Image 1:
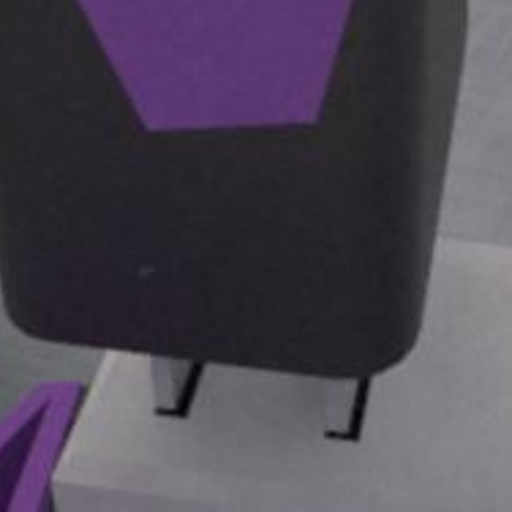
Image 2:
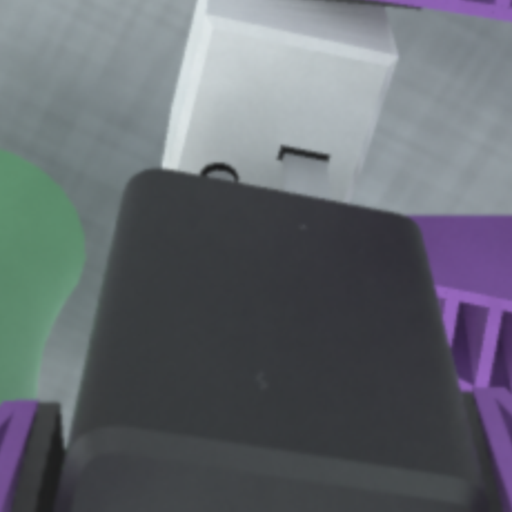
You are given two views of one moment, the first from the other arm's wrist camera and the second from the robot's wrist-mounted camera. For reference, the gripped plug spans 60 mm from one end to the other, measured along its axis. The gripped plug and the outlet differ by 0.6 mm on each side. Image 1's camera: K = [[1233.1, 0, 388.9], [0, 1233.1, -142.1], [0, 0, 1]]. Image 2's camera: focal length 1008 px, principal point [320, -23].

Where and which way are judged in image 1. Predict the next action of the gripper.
It's lined up and straight, so slide it straight in.
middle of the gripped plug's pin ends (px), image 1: [276, 332]
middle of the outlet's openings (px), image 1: [282, 332]
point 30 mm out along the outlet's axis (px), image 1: [267, 12]
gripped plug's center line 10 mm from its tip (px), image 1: [271, 236]
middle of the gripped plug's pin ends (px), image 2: [259, 190]
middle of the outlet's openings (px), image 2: [258, 187]
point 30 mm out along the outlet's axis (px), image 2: [257, 333]
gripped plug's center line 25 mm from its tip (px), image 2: [259, 308]
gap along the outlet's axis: 0 mm
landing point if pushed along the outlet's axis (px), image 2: [259, 189]
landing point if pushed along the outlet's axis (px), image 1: [276, 334]
